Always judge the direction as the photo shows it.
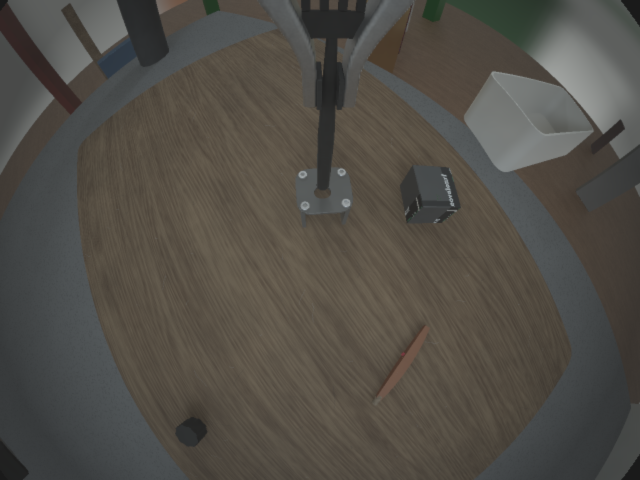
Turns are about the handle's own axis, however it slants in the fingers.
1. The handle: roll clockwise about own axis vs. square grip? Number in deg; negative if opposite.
-3
